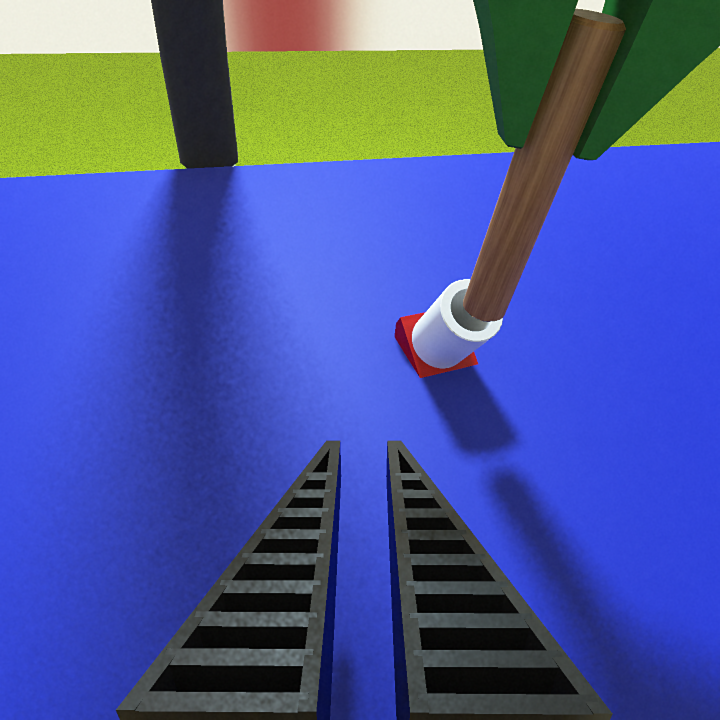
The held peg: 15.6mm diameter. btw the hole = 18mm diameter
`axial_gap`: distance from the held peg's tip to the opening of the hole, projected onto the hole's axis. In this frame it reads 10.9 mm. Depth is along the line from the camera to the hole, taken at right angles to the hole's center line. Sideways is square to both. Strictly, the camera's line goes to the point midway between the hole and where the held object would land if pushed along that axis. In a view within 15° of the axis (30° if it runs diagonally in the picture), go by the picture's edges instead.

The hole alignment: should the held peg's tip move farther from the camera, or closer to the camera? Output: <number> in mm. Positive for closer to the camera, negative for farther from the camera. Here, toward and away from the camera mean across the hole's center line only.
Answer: -4.0
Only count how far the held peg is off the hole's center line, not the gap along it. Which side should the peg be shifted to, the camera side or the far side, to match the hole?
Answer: The far side, 4.0 mm.
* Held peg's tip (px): (483, 309)
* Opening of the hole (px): (472, 309)
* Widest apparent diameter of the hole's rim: 47 px
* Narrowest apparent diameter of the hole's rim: 39 px
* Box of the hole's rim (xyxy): [450, 288, 494, 331]
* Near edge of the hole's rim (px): (457, 323)
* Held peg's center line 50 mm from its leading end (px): (533, 179)
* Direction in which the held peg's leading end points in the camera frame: [-0.13, 0.70, 0.70]
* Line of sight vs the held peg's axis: 54 deg
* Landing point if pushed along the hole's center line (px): (470, 320)
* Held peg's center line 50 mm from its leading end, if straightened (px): (562, 238)
